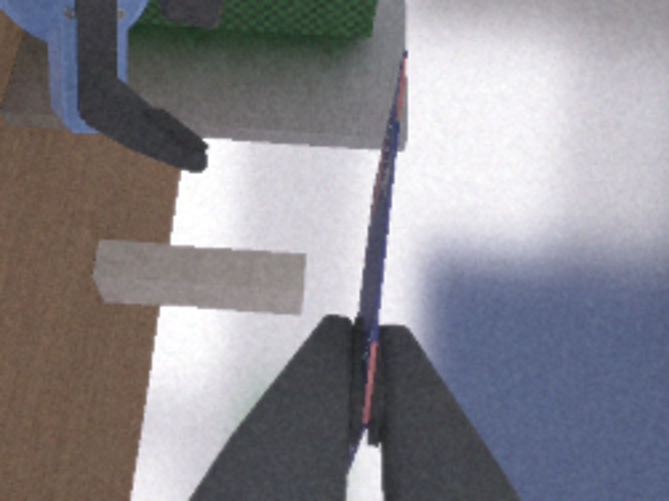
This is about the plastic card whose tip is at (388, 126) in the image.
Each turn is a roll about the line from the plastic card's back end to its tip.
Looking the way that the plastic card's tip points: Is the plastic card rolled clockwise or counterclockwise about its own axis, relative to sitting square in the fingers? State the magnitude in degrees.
clockwise, 1 degree
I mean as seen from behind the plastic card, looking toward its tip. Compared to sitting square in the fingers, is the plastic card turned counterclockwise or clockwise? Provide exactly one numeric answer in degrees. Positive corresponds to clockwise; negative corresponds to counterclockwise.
+1
